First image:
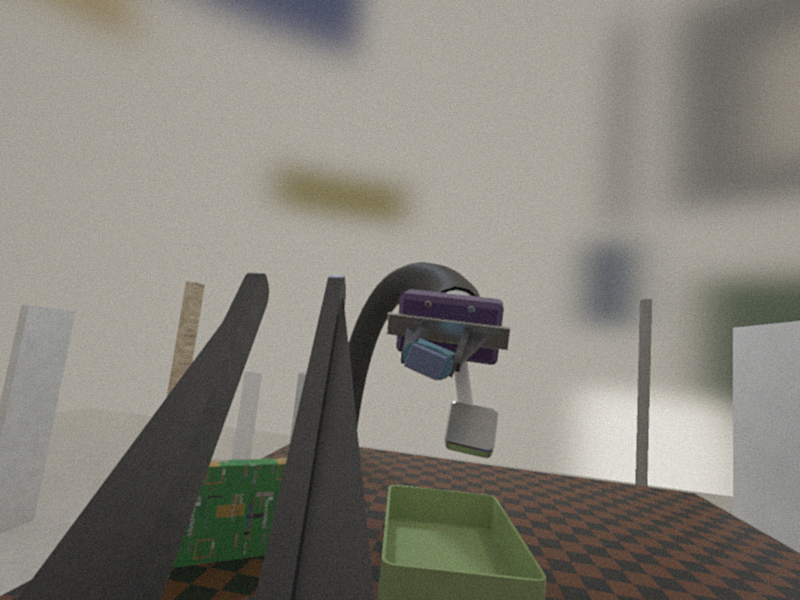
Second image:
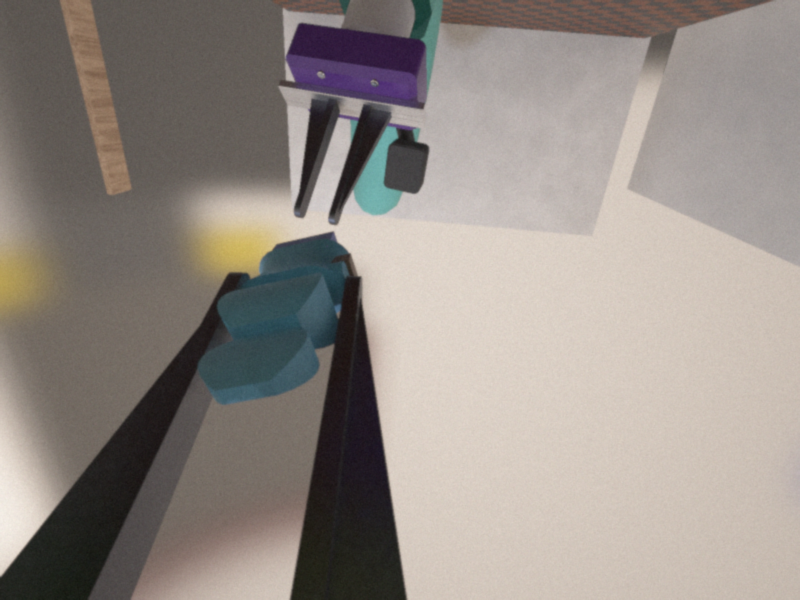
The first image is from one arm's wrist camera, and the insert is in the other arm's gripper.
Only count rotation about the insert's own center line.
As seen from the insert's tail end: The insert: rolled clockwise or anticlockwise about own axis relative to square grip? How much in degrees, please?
15 deg anticlockwise
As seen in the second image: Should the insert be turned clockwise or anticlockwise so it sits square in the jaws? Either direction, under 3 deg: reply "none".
Clockwise
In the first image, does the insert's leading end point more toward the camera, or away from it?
Toward
